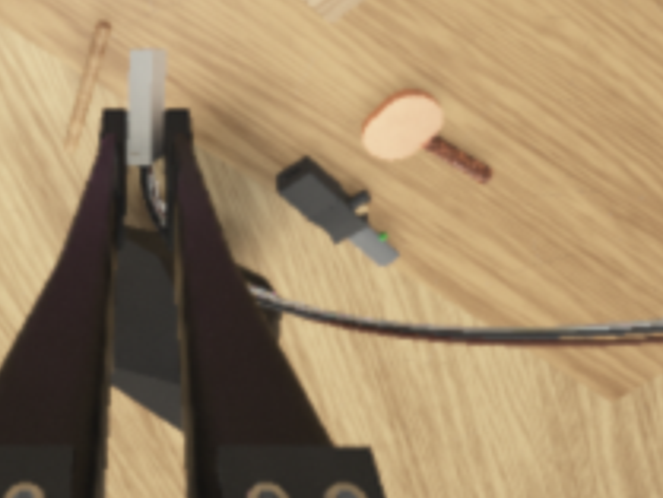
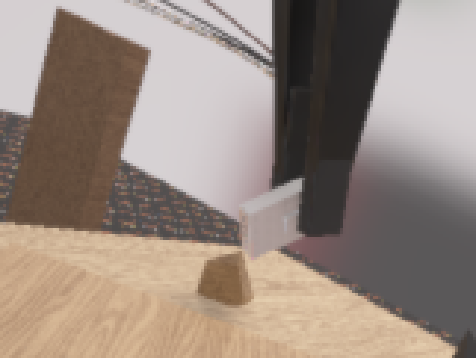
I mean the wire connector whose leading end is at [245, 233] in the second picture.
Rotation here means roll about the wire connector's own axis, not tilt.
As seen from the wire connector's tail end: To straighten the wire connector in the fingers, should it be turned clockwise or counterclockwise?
clockwise
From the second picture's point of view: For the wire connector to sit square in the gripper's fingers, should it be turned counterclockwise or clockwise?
counterclockwise
